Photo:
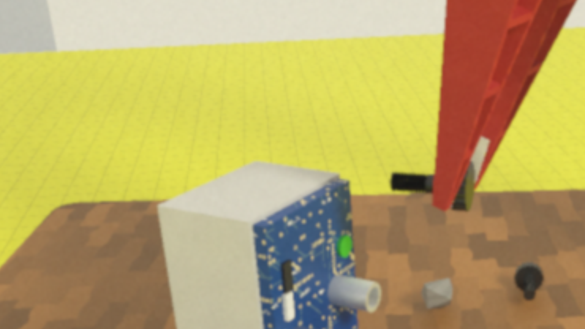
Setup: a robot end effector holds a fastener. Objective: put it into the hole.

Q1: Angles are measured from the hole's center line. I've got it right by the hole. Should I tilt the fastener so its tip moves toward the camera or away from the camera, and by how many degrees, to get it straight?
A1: Tip away from the camera, 12°
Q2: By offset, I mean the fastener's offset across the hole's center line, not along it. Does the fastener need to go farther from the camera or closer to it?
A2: Farther from the camera, by 18.9 mm.
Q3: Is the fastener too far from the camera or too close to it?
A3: Too close to the camera, by 18.9 mm.
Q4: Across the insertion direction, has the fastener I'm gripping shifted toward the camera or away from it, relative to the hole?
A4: It has shifted toward the camera.
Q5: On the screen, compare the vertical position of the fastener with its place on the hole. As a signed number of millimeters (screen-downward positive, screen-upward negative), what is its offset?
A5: -35.8 mm
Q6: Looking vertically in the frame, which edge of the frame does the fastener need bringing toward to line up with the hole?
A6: The bottom edge
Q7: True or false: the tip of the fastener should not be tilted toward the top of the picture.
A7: False
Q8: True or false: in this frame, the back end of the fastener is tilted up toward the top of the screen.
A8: True
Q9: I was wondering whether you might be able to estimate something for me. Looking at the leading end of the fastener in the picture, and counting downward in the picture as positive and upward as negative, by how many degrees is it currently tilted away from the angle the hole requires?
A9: +5°
